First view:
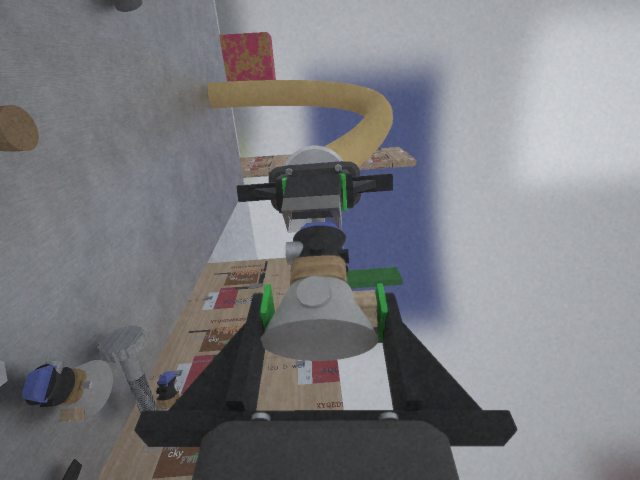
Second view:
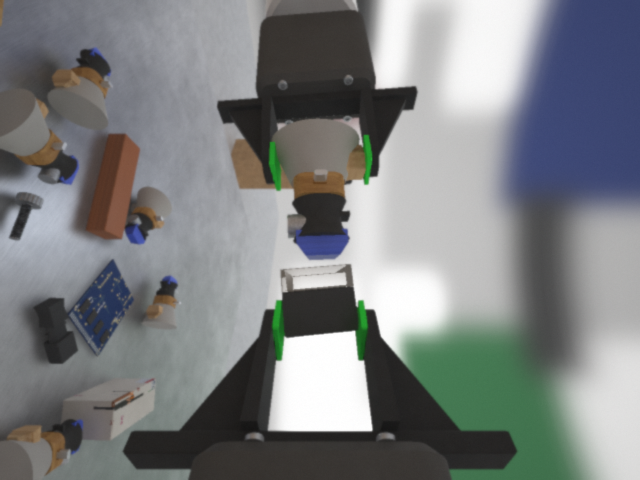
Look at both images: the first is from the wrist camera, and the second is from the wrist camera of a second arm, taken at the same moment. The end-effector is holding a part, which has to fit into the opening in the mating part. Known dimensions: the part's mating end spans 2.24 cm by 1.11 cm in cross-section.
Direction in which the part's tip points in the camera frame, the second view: [0.06, 0.94, -0.33]
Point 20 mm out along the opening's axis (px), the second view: [310, 227]
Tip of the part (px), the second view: [322, 257]
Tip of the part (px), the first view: [319, 227]
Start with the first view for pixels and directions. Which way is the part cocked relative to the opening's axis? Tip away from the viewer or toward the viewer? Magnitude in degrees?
Away, 2°
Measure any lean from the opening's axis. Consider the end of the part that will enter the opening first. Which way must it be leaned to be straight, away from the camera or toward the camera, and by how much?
Toward the camera, 2°
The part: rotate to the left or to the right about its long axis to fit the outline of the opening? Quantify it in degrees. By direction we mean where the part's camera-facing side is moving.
Left, 1°
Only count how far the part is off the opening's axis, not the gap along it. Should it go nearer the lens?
No
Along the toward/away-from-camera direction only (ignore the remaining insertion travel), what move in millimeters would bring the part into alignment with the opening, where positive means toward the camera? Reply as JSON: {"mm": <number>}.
{"mm": -2.1}
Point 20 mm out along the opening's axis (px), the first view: [309, 252]
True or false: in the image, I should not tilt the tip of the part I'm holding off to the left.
True
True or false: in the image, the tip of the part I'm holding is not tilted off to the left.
False
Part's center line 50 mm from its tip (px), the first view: [319, 320]
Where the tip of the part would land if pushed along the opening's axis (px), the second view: [324, 271]
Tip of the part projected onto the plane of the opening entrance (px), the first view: [320, 218]
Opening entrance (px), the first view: [312, 220]
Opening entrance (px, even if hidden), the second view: [314, 271]
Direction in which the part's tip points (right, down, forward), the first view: [0.00, -0.75, 0.66]
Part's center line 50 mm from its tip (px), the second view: [316, 158]
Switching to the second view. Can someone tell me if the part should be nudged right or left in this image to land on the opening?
It should be nudged left.
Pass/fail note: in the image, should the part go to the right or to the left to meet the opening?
To the left
